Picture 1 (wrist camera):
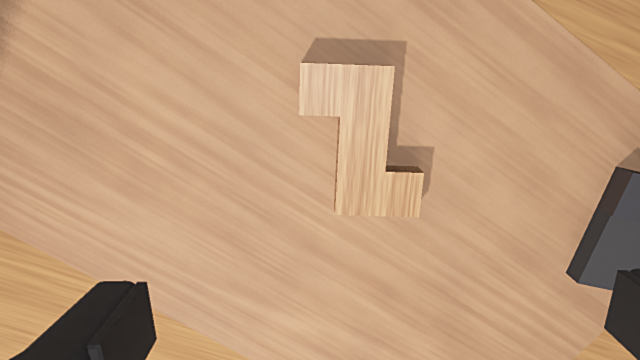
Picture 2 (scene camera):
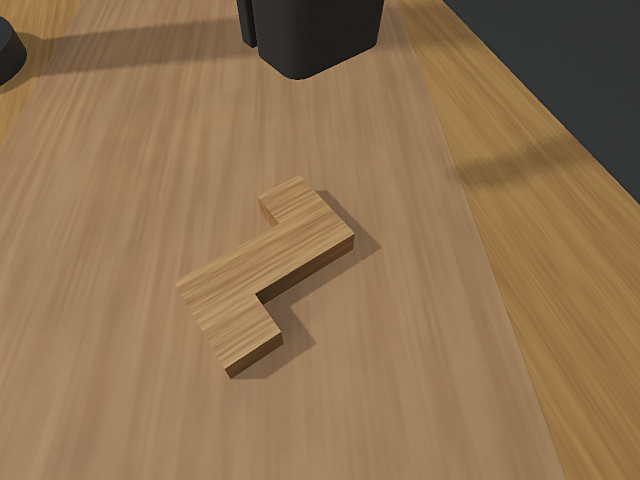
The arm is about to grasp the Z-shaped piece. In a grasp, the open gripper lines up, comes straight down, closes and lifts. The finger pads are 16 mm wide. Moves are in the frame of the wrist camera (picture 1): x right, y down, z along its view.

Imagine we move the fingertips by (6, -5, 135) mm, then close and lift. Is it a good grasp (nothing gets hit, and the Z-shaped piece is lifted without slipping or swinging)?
No

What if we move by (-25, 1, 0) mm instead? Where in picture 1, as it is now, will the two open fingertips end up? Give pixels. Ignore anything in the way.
(45, 314) and (502, 303)

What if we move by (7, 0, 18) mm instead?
(205, 289) and (587, 279)

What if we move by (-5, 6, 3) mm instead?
(138, 333) and (581, 322)

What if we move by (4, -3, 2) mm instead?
(175, 292) and (622, 282)
